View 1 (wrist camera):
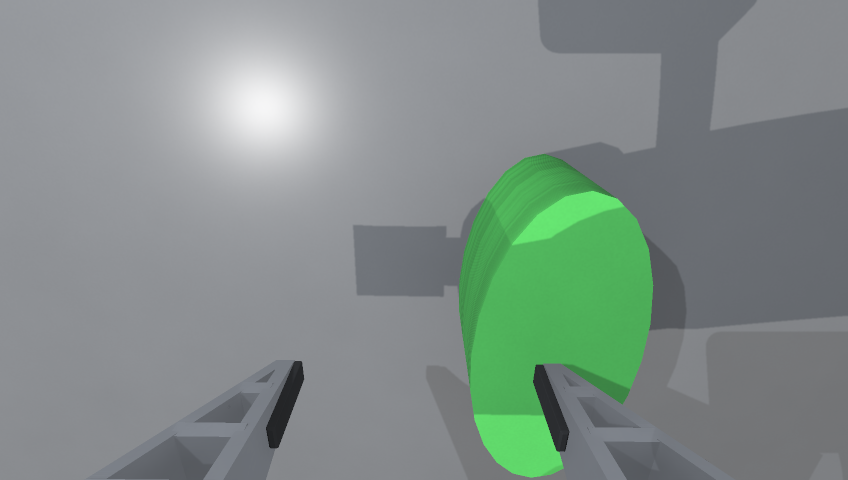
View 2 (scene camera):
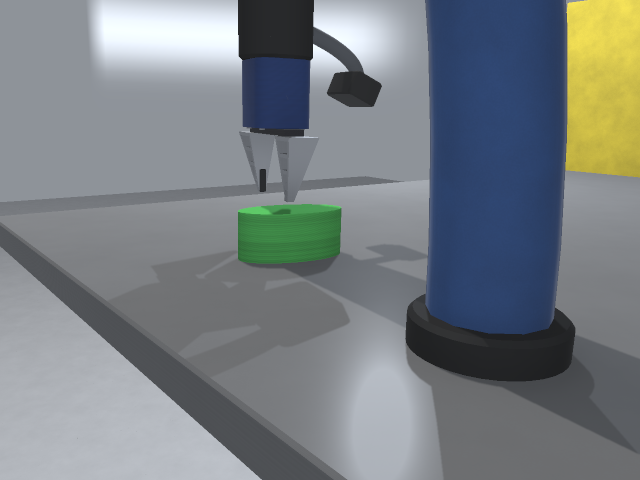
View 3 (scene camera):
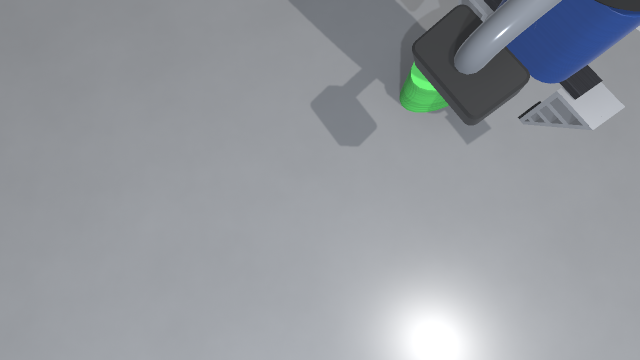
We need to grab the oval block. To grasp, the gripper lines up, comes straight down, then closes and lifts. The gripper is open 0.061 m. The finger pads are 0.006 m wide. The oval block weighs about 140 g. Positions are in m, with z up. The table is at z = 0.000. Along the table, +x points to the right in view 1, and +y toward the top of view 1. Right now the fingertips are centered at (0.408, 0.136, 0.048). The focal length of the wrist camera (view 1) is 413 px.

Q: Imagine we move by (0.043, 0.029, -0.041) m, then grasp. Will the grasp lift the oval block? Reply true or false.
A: true

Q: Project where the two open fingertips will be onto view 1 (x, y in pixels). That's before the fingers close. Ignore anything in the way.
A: (458, 213) and (643, 216)
